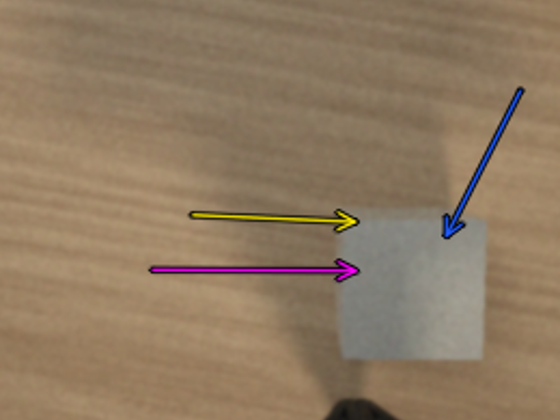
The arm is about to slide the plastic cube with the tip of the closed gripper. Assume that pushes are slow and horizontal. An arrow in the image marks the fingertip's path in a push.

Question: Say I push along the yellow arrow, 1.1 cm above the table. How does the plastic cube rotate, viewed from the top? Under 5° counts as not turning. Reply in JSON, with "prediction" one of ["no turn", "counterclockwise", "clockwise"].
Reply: {"prediction": "clockwise"}
